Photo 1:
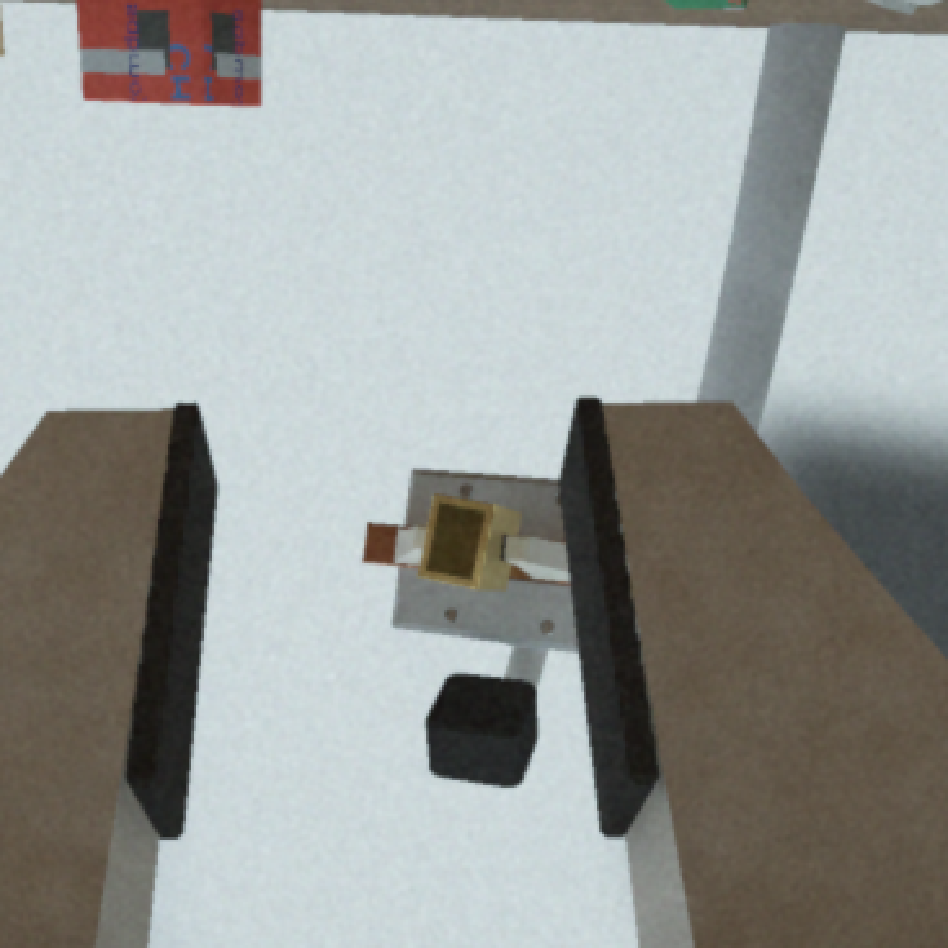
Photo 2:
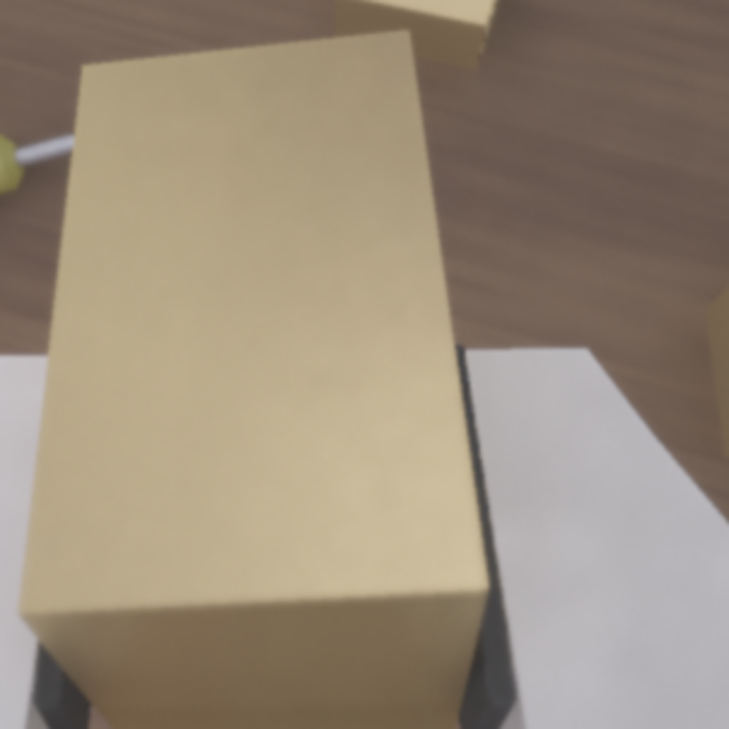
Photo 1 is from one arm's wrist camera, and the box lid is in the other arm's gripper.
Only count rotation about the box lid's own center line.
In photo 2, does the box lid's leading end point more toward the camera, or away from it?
away

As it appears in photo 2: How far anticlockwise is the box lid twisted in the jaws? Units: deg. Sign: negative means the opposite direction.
+5

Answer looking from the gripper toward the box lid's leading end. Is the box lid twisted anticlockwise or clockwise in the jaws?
anticlockwise
